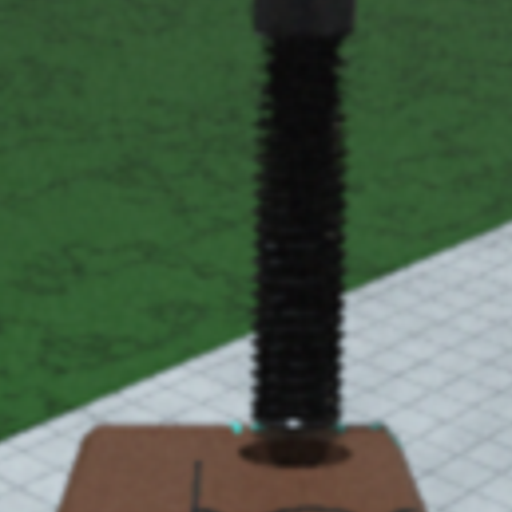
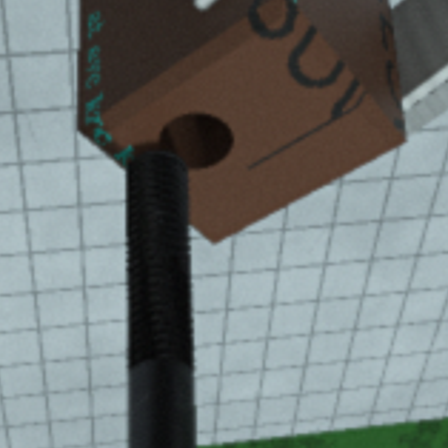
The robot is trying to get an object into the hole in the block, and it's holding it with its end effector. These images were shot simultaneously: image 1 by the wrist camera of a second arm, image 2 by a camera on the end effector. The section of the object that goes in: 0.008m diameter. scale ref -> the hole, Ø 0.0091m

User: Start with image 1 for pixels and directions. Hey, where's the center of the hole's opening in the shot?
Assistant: [295, 452]
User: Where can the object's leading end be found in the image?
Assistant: [296, 419]
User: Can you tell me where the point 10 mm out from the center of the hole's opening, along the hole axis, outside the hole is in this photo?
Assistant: [297, 326]
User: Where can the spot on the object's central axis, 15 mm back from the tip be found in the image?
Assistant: [299, 232]
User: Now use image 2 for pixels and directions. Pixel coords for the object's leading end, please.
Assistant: [156, 171]
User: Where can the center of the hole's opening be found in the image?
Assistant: [195, 142]
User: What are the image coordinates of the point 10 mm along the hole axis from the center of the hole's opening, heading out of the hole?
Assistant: [198, 209]
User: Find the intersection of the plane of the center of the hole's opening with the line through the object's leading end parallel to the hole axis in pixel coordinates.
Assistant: [156, 163]
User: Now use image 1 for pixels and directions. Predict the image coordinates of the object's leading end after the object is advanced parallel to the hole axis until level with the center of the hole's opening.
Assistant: [295, 433]
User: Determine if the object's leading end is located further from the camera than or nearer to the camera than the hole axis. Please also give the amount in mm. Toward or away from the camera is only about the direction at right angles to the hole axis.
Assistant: 5.9 mm further
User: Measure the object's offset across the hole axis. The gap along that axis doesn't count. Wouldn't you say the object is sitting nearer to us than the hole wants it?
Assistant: No
